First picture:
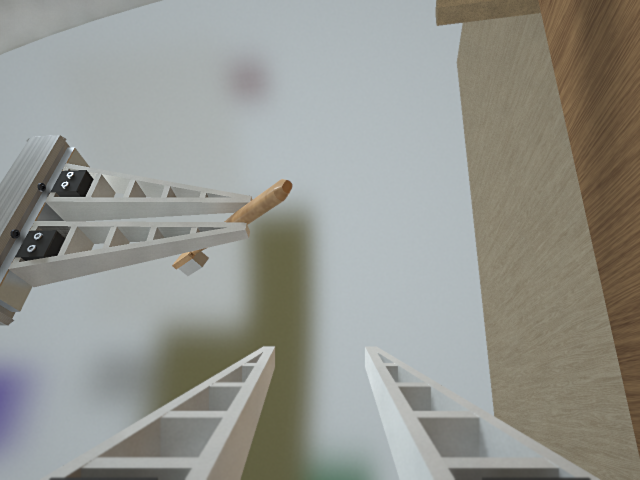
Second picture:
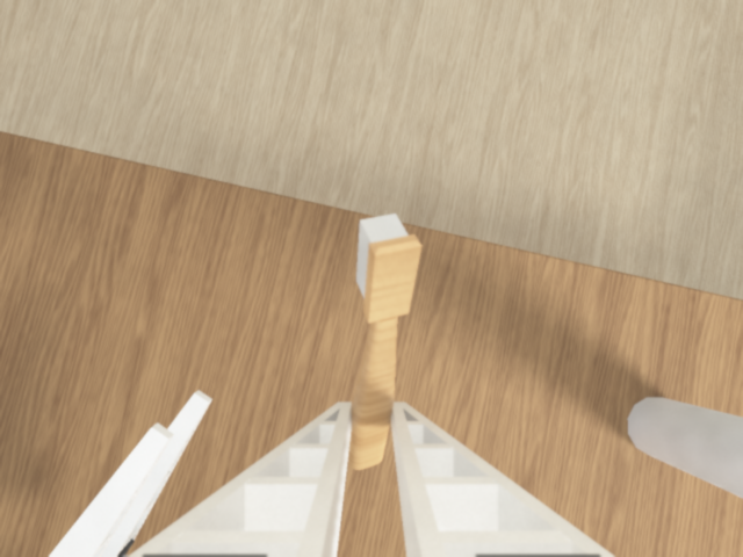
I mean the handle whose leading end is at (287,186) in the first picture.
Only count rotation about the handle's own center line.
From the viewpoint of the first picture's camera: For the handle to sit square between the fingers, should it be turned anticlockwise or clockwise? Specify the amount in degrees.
Anticlockwise, 20°
